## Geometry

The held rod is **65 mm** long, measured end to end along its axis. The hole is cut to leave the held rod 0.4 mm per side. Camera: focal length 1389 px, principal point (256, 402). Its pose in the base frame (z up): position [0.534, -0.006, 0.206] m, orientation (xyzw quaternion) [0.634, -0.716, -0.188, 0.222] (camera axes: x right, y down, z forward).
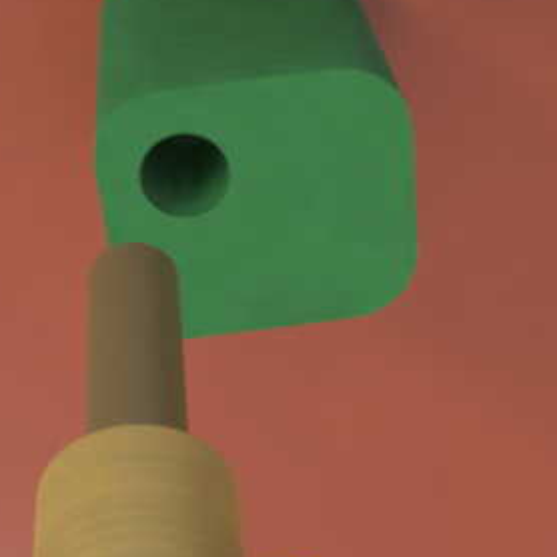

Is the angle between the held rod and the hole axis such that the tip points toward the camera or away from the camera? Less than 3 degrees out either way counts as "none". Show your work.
If it were straight, the held rod would be seen about 28° from end-on
It's seen about 35° from end-on
Its tail end leans 35 - 28 = 7° away from the camera, so its tip points toward the camera
Answer: Toward
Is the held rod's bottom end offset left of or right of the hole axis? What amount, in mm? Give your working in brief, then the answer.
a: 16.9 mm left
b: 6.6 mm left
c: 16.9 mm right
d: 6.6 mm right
Tip at (133, 280), hole at (184, 176)
Gap along the axis ≈ 14.4 mm
Pushed straight in, it lands at (133, 224)
Its miss has a component of 54.0 px left
Scale that way ≈ 8.22 px/mm
Offset = 54.0 / 8.22 = 6.6 mm
Answer: b
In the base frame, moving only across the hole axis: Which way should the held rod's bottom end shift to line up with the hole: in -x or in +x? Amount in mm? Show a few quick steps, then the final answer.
Move right ≈ 6.6 mm, along [-0.09, -1.00, 0.00]
Move away from the camera ≈ -6.1 mm, along [-1.00, 0.09, 0.00]
x: 6.6 × -0.09 + -6.1 × -1.0 = 5.5 mm
Answer: 5.5 mm +x
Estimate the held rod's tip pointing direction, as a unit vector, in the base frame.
[0.11, -0.01, -0.99]
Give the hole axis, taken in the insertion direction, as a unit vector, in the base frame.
[0.00, 0.00, -1.00]
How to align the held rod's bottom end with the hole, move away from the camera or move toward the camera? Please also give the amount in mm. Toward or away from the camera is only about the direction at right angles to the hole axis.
6.1 mm toward
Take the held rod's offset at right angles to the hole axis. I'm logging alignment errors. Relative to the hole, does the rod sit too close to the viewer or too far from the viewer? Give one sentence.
It sits too far from the viewer.
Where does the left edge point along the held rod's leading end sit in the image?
(88, 282)
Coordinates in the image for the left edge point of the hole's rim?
(139, 177)
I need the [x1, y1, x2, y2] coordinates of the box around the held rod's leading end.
[88, 242, 178, 316]
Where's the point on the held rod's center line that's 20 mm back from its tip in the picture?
(136, 390)
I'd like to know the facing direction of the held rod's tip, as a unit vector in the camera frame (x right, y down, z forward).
[-0.08, -0.64, 0.76]
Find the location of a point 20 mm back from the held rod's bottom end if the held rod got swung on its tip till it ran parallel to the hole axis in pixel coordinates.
(135, 373)
